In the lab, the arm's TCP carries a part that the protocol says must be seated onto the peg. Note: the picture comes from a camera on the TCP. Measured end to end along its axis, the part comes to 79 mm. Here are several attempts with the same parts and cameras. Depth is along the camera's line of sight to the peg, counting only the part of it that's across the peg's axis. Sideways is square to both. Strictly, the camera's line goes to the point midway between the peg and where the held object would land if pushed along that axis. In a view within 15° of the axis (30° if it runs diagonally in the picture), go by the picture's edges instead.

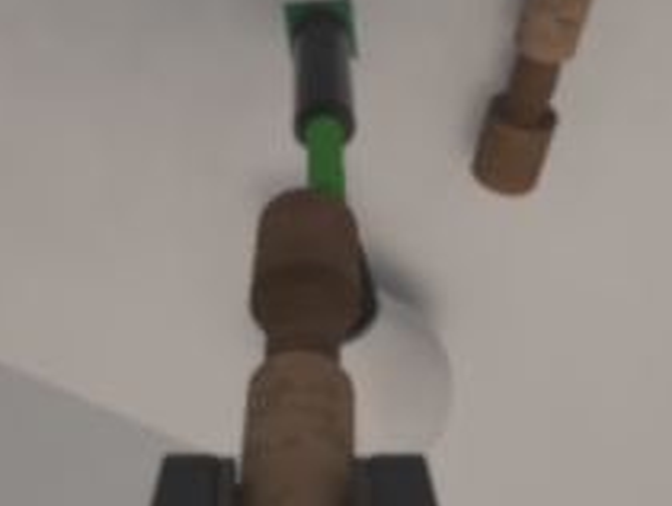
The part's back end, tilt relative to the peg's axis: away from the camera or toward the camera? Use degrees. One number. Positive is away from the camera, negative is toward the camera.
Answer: 0

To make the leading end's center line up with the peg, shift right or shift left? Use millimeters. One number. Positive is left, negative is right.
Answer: -3.6
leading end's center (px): (307, 228)
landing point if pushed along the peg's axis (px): (307, 202)
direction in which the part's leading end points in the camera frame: [0.03, -0.49, 0.87]

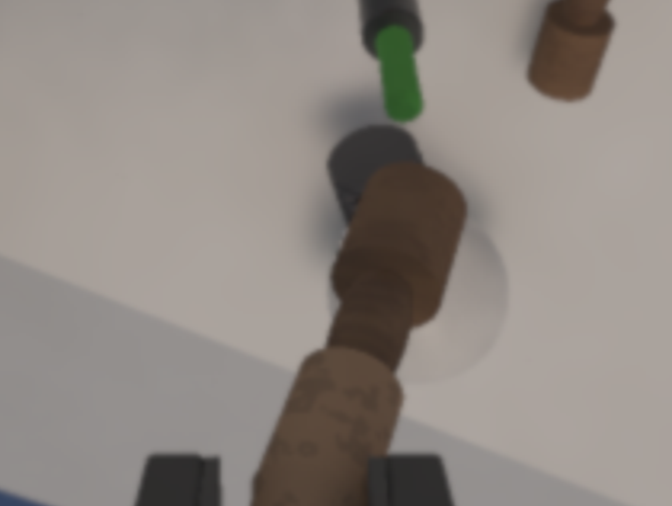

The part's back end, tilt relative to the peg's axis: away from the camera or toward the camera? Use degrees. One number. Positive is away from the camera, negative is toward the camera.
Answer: 0

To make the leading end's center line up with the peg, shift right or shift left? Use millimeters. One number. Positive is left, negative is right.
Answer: -0.7
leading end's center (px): (415, 203)
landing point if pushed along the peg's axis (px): (403, 125)
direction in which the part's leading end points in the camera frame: [0.31, -0.57, 0.76]

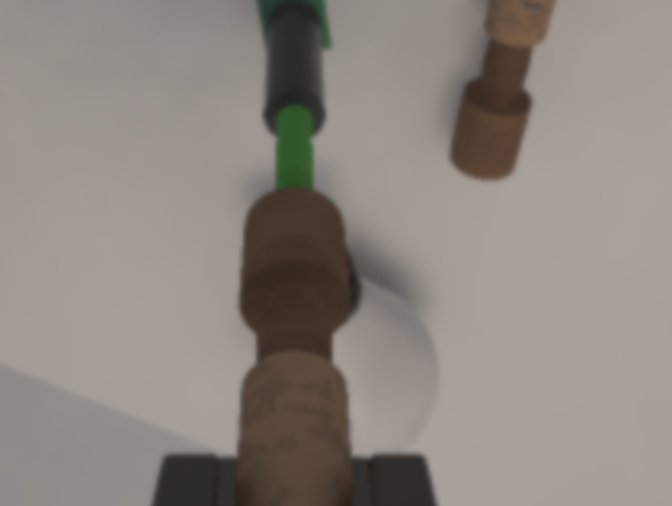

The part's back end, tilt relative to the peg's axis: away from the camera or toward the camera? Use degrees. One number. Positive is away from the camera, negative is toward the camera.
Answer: 0

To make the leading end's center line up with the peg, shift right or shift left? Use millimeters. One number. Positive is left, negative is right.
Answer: 0.0
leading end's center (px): (294, 228)
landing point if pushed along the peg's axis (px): (294, 190)
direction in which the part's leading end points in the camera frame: [0.00, -0.49, 0.87]

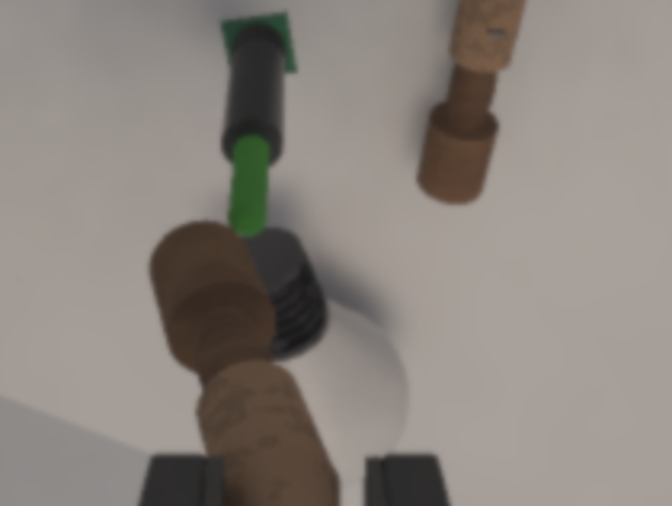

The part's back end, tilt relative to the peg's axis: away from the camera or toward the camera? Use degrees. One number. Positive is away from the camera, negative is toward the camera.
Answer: -8

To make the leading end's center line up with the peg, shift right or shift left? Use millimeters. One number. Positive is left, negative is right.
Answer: -8.1
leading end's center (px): (198, 264)
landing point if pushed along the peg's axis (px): (203, 231)
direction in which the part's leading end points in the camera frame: [-0.26, -0.38, 0.89]

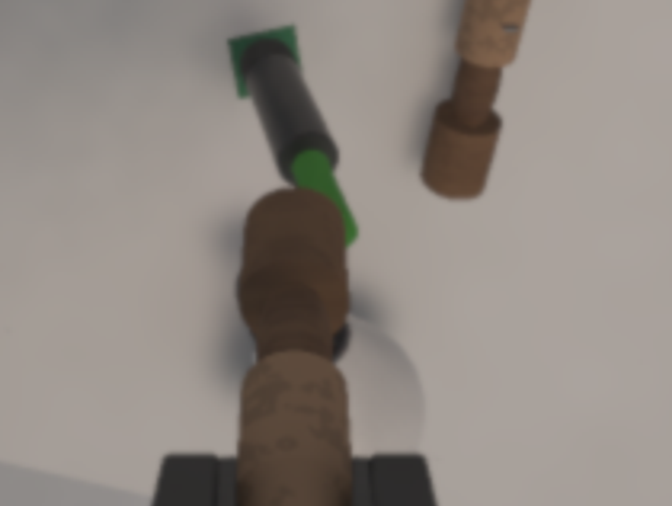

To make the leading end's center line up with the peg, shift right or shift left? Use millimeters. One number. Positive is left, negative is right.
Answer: -7.3
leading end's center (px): (294, 228)
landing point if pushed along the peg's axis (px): (291, 221)
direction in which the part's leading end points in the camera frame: [0.00, -0.49, 0.87]

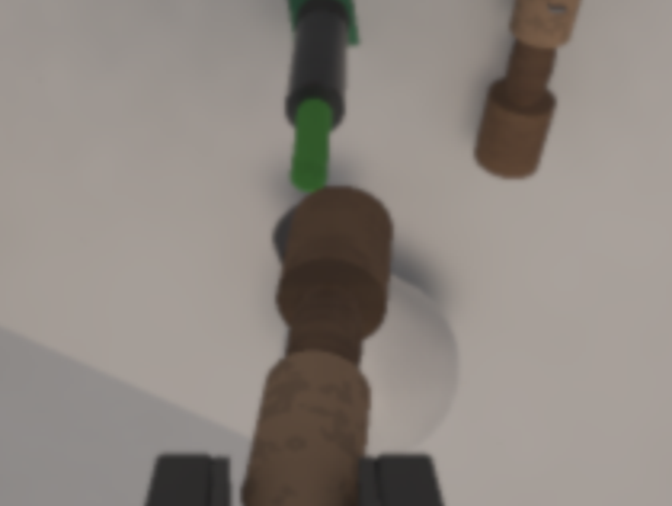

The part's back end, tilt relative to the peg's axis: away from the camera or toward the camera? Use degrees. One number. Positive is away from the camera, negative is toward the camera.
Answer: 0

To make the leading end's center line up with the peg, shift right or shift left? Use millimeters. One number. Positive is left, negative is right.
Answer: 7.0
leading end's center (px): (342, 226)
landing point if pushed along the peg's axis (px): (344, 171)
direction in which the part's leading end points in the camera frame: [0.13, -0.49, 0.86]

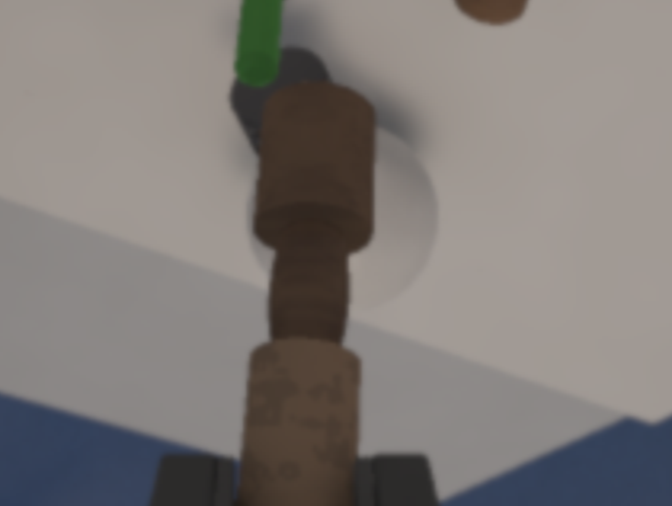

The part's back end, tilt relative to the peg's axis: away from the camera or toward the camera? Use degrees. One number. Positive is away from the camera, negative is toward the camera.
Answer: 14

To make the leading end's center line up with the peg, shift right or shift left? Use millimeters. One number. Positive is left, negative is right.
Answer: 10.9
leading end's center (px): (319, 113)
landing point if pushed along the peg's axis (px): (320, 78)
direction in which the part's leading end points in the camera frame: [0.06, -0.83, 0.55]

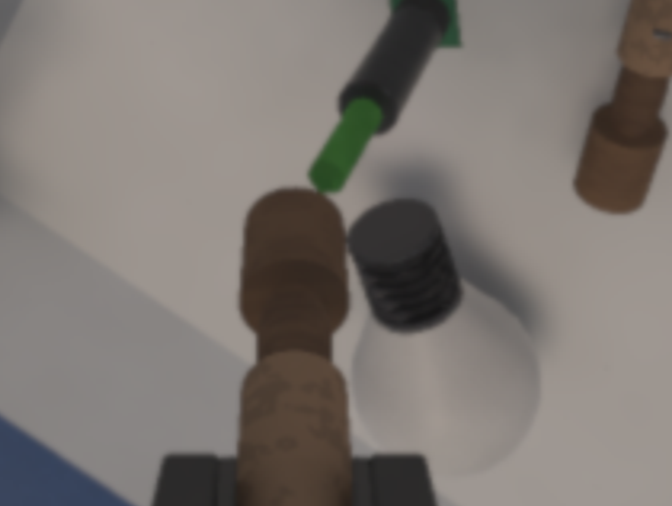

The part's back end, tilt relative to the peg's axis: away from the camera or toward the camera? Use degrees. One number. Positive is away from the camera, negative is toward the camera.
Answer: -10

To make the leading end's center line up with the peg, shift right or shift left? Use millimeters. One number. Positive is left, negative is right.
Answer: -0.3
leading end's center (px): (294, 228)
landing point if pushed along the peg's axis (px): (318, 187)
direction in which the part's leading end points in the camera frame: [0.00, -0.49, 0.87]
